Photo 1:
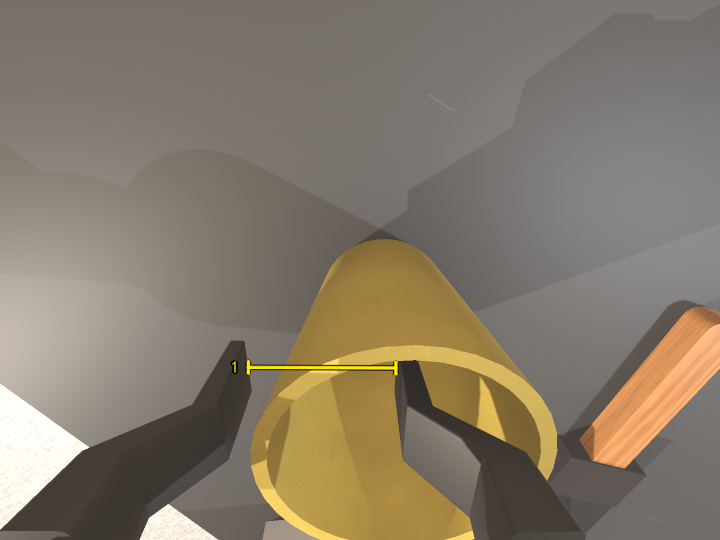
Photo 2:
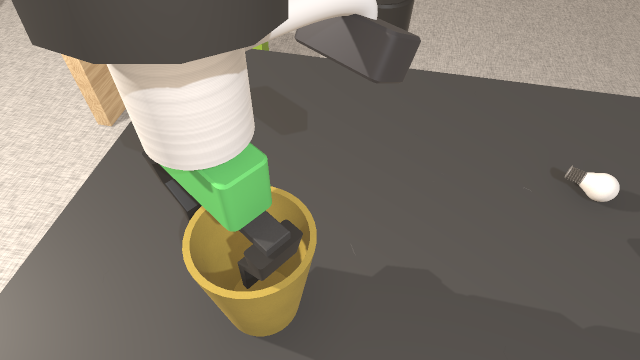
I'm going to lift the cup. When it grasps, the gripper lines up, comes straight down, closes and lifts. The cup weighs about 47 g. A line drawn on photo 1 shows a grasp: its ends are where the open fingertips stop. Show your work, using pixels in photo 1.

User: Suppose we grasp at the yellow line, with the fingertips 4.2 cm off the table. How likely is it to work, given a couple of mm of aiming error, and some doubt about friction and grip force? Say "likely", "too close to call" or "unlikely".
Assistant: Open fingertips: [248, 367] and [395, 367]
Way in: clear.
The fingers overlap it by 3.5 cm from their tips.
Width at the pads: 0.9 cm
Once gripped, the pads press on it about 10° from head-on.
Weight: about 47 g
Center of mass: [389, 351], 2.9 cm horizontally from the middle of where it's gripped
The pads can hold that.
Answer: likely
